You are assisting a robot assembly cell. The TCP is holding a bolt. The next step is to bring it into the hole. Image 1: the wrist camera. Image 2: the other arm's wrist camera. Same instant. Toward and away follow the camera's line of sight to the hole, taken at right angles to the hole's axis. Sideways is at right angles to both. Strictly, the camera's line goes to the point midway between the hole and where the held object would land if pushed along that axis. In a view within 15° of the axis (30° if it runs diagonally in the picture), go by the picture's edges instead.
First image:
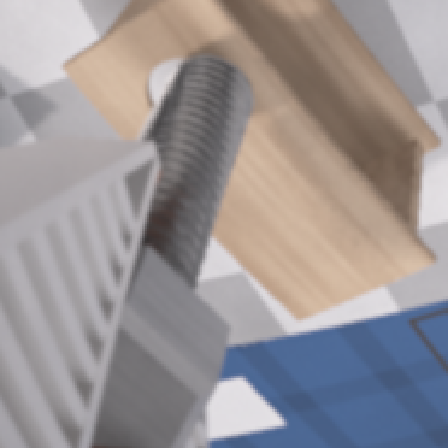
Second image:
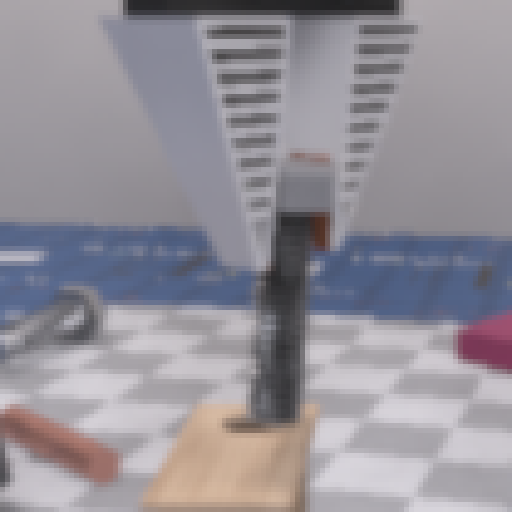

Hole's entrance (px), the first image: [189, 99]
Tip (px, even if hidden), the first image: [211, 92]
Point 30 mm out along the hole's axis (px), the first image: [138, 202]
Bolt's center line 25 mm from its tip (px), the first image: [178, 171]
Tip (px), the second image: [274, 418]
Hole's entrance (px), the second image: [253, 423]
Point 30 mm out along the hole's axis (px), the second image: [251, 315]
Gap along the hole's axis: 1.6 mm
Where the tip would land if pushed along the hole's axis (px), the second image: [274, 424]
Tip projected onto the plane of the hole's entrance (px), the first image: [213, 87]
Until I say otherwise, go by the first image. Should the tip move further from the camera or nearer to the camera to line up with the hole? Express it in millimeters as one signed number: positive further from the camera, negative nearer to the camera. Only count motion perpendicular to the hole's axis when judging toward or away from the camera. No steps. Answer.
5.0
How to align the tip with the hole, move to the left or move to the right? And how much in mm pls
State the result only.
2.9 mm left
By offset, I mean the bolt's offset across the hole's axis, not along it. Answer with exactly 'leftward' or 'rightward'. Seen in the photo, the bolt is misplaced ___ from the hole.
rightward
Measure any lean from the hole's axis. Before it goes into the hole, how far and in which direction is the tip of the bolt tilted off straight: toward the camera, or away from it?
4° away from the camera
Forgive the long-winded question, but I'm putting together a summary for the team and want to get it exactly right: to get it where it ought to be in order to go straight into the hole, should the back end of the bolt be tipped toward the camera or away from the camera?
Away
